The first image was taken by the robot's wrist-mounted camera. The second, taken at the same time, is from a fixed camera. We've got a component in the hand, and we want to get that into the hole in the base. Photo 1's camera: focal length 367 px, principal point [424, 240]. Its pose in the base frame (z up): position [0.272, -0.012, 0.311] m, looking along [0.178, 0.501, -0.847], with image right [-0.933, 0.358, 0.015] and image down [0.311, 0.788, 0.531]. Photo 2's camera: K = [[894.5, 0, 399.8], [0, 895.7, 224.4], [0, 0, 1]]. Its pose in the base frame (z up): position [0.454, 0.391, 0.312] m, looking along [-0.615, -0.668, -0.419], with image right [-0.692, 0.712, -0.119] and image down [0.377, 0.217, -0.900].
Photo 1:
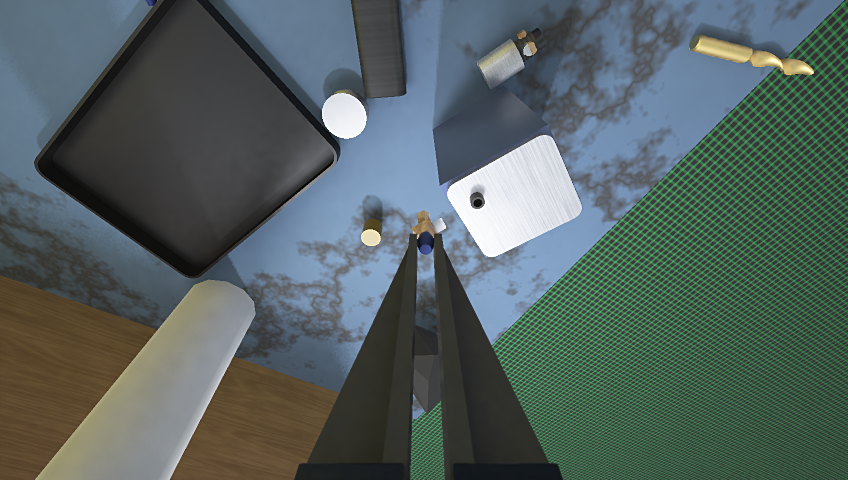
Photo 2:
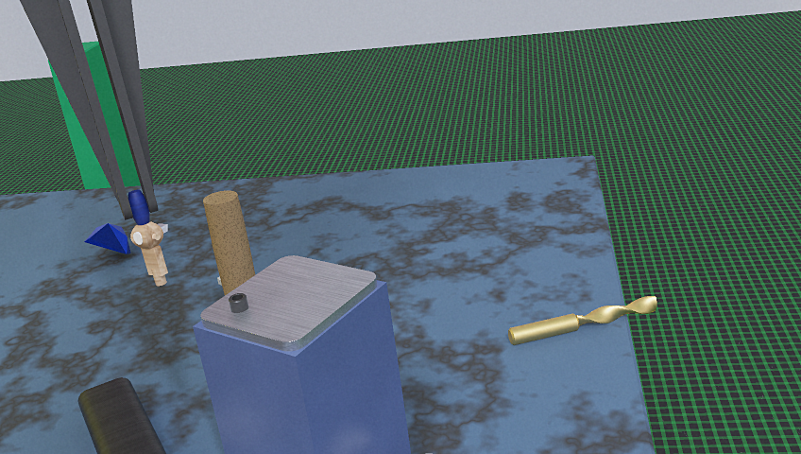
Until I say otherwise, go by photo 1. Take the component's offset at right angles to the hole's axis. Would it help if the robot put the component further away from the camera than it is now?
Yes
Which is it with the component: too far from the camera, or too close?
Too close to the camera, 7.0 mm.
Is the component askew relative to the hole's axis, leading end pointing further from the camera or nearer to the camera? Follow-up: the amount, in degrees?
Further, 8 deg
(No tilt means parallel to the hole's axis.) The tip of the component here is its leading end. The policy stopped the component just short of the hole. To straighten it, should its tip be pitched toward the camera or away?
Its tip should be pitched toward the camera.
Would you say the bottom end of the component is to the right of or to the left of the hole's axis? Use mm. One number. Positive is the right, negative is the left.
-28.7
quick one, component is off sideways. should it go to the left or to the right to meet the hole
to the right
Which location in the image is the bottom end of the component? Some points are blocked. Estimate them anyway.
[425, 215]
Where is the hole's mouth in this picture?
[477, 203]
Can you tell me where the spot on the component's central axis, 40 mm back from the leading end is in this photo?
[425, 248]
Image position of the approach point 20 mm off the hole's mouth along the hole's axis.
[483, 220]
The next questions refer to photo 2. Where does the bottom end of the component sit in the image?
[161, 283]
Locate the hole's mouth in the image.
[237, 297]
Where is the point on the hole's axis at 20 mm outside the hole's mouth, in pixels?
[228, 256]
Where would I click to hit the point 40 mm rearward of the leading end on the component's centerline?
[134, 193]
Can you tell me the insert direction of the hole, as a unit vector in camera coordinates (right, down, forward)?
[0.12, 0.90, 0.42]
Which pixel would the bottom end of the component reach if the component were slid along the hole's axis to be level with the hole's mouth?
[170, 316]
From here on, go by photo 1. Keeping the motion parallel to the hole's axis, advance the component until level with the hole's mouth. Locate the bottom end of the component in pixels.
[424, 201]
